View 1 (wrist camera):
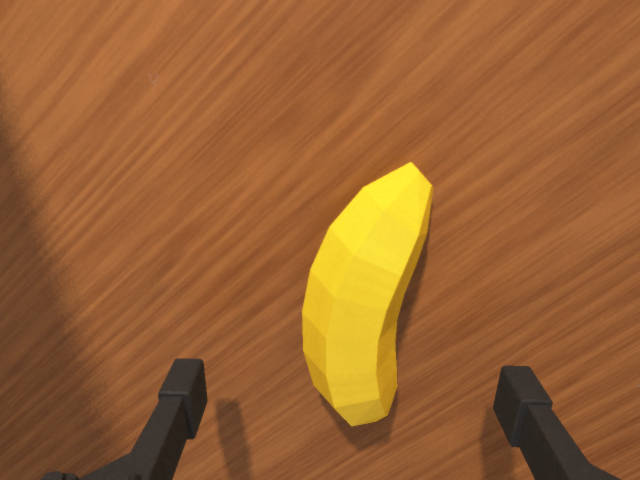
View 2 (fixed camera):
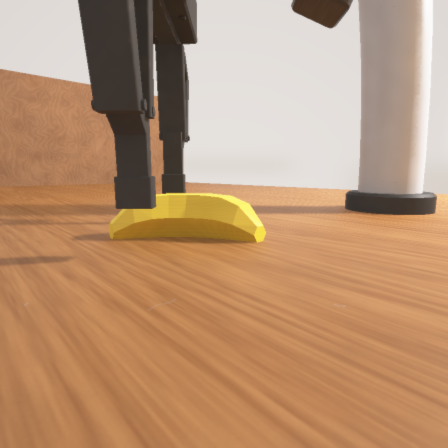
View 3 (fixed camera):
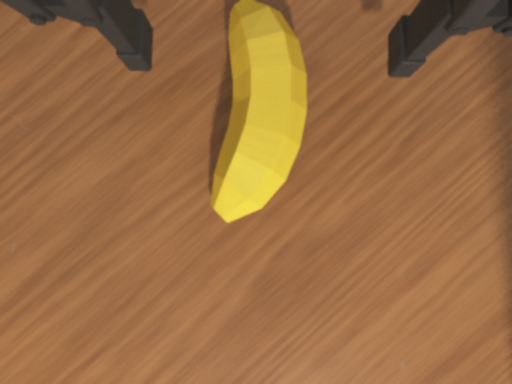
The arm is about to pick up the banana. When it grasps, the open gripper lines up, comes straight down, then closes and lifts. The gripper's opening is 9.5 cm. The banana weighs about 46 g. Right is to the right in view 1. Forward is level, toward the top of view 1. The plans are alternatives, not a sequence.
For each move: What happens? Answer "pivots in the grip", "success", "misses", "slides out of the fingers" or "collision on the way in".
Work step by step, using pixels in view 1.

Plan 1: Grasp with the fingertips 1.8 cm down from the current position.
Open fingertips: (218, 347) and (479, 353)
Their height above the table: 0.6 cm
Way in: clear.
The fingers overlap it by 2.1 cm from their tips.
Width at the pads: 3.3 cm
Once gripped, the pads press on it head-on.
Weight: about 46 g
Center of mass: (360, 314), 1.9 cm horizontally from the middle of where it's gripped
The pads can hold that.
Answer: success

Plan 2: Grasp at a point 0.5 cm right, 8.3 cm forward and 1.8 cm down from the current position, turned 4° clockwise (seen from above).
Open fingertips: (209, 101) and (532, 128)
Their height above the table: 0.6 cm
Way in: clear.
Between the pads: nothing. They close 0.6 cm to the side of it.
Answer: misses

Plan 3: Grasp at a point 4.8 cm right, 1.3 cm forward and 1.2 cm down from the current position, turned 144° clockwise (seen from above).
Open fingertips: (374, 393) and (628, 258)
Their height above the table: 1.2 cm
Way in: a finger hits the banana at (360, 407).
Answer: collision on the way in

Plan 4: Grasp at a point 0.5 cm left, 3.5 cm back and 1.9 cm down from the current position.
Open fingertips: (214, 418) and (453, 424)
Their height above the table: 0.5 cm
Way in: clear.
The fingers overlap it by 0.8 cm from their tips.
They meet a corner or a slope.
That's too steep for friction to hold.
Answer: slides out of the fingers

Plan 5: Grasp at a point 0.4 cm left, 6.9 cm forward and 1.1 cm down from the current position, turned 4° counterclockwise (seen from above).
Open fingertips: (181, 176) and (509, 159)
Their height above the table: 1.3 cm
Way in: clear.
The fingers overlap it by 0.2 cm from their tips.
They meet a corner or a slope.
That's too steep for friction to hold.
Answer: slides out of the fingers

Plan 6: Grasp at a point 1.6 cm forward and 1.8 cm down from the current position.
Open fingertips: (214, 311) and (485, 317)
Their height above the table: 0.7 cm
Way in: clear.
The fingers overlap it by 2.1 cm from their tips.
Width at the pads: 3.2 cm
Once gripped, the pads press on it about 5° from head-on.
Weight: about 46 g
Center of mass: (360, 314), 0.3 cm horizontally from the middle of where it's gripped
The pads can hold that.
Answer: success

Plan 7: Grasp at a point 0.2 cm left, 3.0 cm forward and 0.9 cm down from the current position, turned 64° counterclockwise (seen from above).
Open fingertips: (281, 393) and (425, 160)
Their height above the table: 1.5 cm
Way in: clear.
The fingers overlap it by 1.2 cm from their tips.
They meet a corner or a slope.
That's too steep for friction to hold.
Answer: slides out of the fingers
